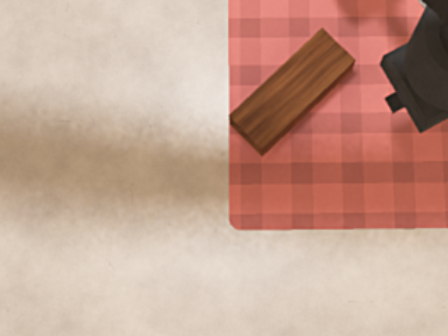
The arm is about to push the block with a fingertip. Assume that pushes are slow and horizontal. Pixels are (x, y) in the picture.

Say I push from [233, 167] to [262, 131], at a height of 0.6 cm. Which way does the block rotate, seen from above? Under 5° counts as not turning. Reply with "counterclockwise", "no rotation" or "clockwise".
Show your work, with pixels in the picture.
In the picture, it goes mostly up.
The center of mass is at [291, 92].
The push's line passes through the center of mass.
Pushing up, through the center of mass, slides it with almost no turn.
Answer: no rotation
